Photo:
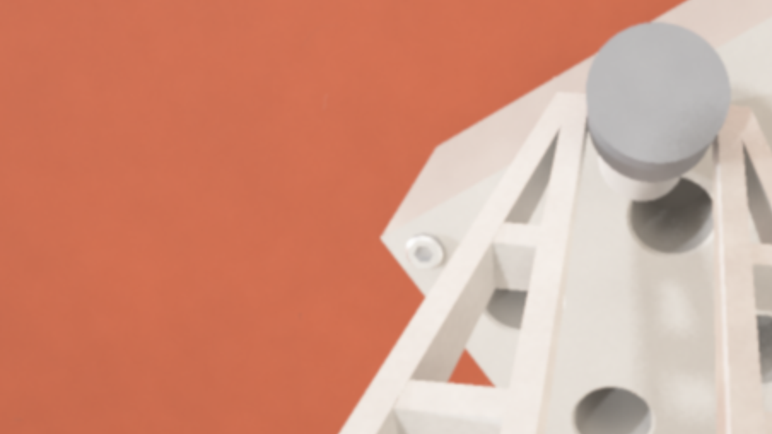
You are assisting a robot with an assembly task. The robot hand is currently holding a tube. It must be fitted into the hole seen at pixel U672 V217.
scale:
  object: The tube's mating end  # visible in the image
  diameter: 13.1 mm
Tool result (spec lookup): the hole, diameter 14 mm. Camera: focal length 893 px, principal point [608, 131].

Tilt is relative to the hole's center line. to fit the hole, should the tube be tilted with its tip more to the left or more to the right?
right
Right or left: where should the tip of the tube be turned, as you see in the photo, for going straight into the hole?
right
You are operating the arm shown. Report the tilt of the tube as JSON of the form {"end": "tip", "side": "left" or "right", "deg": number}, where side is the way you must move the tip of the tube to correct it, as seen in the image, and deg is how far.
{"end": "tip", "side": "right", "deg": 4}
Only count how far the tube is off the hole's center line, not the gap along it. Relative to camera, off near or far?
Near
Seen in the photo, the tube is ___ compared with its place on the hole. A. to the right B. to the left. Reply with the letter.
B
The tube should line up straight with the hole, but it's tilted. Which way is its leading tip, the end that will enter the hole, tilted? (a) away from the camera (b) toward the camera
a
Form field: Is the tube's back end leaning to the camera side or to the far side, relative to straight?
The back end leans 33° to the camera side.
